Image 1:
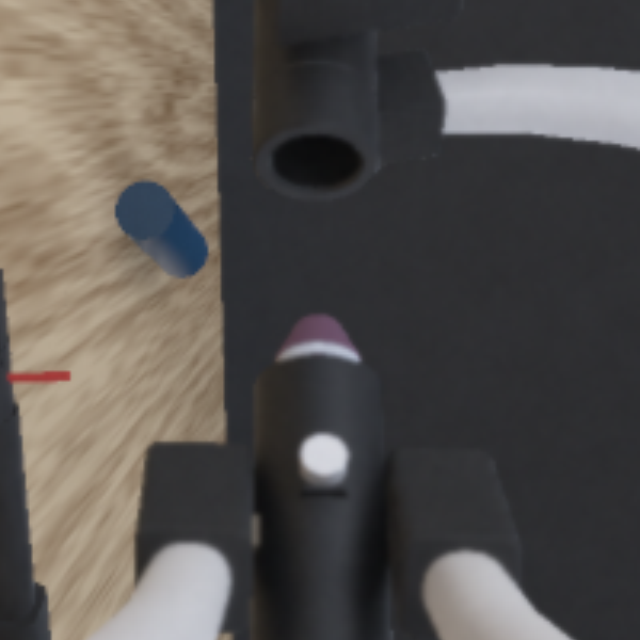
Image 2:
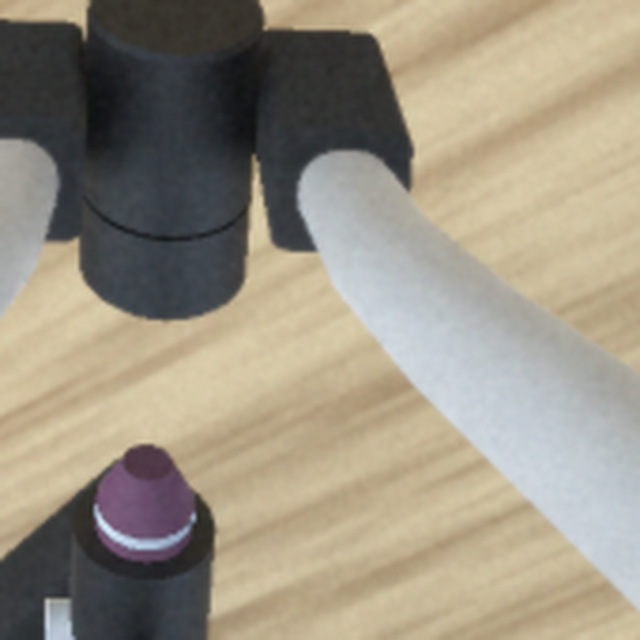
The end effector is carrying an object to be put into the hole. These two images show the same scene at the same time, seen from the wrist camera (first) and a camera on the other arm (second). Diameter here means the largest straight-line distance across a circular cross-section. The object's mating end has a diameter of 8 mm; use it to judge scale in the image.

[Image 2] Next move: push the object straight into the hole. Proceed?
Yes. It's lined up and straight, so slide it straight in.
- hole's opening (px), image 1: (316,164)
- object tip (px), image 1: (317,327)
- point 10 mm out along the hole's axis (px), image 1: (317,243)
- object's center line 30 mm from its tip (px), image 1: (321,621)
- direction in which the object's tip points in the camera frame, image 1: [0.04, -0.76, 0.65]
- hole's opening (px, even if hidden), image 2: (162,267)
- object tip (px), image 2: (147,462)
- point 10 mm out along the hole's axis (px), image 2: (156,367)
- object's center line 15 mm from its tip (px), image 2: (140,597)
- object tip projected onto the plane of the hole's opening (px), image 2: (157,267)
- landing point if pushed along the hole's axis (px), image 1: (315,162)
